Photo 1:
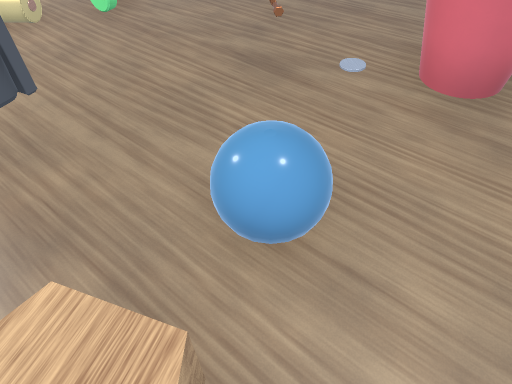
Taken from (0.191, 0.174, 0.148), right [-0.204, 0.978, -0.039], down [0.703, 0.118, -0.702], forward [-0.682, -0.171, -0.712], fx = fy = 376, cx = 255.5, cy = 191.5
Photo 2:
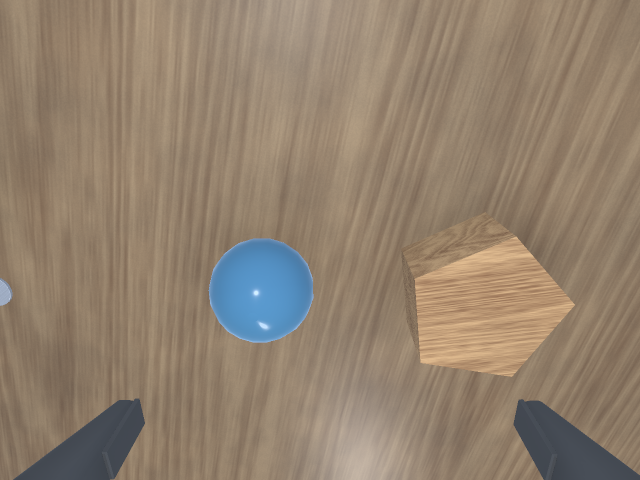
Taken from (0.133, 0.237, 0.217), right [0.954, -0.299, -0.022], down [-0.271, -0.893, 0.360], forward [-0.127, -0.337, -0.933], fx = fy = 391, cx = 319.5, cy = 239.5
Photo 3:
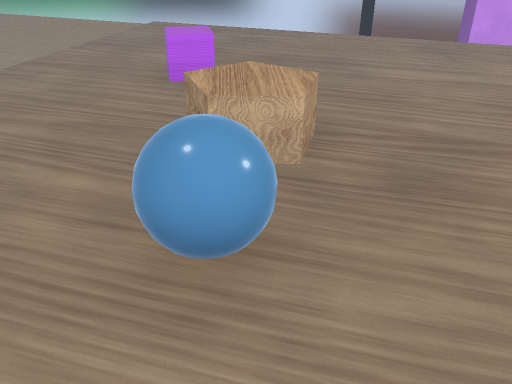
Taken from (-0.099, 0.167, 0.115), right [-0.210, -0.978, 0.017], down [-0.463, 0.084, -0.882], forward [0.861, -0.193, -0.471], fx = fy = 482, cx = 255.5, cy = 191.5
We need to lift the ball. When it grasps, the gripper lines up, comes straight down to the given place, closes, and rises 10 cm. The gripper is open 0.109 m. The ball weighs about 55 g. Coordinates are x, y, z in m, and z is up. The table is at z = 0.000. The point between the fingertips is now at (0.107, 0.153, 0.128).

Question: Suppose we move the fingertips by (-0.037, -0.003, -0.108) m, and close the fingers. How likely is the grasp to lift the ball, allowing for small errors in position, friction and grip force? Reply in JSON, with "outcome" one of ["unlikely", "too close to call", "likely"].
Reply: {"outcome": "likely"}

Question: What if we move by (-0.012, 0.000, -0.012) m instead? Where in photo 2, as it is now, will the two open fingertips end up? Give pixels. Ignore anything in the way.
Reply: (127, 389) and (460, 389)

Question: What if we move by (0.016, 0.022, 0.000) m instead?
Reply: (159, 337) and (566, 336)
